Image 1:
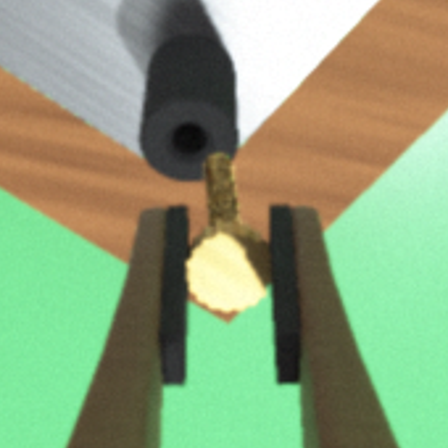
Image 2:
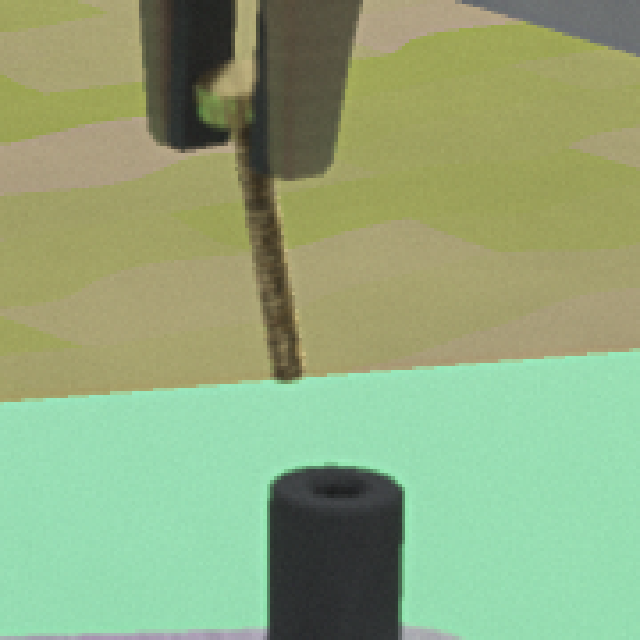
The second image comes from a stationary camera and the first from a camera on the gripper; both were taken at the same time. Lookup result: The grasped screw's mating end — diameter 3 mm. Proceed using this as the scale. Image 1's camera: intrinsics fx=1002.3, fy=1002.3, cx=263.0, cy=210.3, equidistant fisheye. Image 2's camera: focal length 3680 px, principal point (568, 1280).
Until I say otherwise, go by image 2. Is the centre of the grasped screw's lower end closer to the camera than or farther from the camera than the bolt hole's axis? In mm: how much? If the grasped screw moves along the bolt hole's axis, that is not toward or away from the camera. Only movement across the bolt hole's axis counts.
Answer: 0.3 mm farther

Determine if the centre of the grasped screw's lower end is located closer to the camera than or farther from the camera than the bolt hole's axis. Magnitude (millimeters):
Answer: 0.3 mm farther

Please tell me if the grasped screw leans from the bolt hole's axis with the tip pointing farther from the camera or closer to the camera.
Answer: farther

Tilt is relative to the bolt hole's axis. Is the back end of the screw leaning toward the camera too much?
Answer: Yes

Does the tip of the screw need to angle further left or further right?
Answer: Further left

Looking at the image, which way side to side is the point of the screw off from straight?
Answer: Right
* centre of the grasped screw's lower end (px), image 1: (218, 165)
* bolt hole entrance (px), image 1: (188, 141)
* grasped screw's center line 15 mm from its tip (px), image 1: (224, 222)
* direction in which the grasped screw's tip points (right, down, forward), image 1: [-0.08, -0.39, 0.92]
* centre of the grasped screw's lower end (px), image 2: (289, 376)
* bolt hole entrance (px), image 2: (337, 486)
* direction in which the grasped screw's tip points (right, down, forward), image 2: [0.10, 0.77, 0.63]
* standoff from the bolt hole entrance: 9.1 mm
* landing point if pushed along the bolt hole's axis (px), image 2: (287, 483)
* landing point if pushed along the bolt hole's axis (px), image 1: (217, 122)
